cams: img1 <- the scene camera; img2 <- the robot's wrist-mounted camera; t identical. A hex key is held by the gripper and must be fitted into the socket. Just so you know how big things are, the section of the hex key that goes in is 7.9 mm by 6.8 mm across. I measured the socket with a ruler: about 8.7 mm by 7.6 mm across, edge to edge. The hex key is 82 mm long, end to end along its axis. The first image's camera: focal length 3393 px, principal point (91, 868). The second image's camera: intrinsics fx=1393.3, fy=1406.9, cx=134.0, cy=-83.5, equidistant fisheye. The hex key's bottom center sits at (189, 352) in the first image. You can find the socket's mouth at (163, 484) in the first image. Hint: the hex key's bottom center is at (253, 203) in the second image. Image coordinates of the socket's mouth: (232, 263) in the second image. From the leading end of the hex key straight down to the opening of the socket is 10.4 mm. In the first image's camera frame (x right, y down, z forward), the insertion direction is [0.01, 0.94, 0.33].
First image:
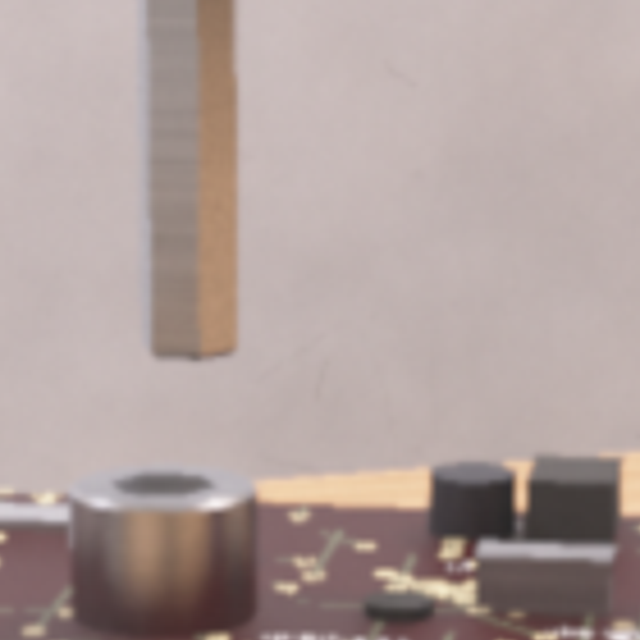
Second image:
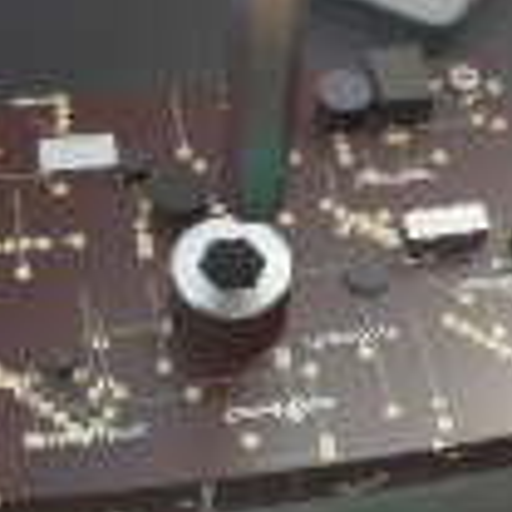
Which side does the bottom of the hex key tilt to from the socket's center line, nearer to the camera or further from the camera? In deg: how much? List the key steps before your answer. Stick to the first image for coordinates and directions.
If it were straight, the hex key would be seen about 79° from end-on
It's seen about 80° from end-on
Its back end leans 80 - 79 = 1° further from the camera, so its bottom points nearer to the camera
Answer: 1 degree nearer
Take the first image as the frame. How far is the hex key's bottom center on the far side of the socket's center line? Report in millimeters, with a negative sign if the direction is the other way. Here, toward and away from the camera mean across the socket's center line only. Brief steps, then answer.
The first image: bottom at (189, 352), socket at (163, 484)
The second image: bottom at (253, 203), socket at (232, 263)
Let g be the gap along the axis, d the offset away from the first image's camera, and s the offset to the right in the first image
s ≈ 2.1 mm
In the first image it looks 10.2 mm out along the axis: 0.97 g + 0.23 d = 10.2
In the second image it looks 7.0 mm out along the axis: 0.59 g + 0.74 d + 0.33 s = 7.0
Solving: g = 10.5 mm, d = 0.2 mm
Answer: 0.2
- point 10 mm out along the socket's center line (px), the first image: (162, 358)
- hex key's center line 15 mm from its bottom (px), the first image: (187, 157)
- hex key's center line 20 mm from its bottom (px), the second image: (262, 82)
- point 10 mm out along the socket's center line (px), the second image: (236, 212)
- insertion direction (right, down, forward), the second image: [0.00, 0.76, 0.64]
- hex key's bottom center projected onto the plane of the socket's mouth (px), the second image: (247, 257)
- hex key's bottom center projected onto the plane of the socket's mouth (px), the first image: (189, 483)
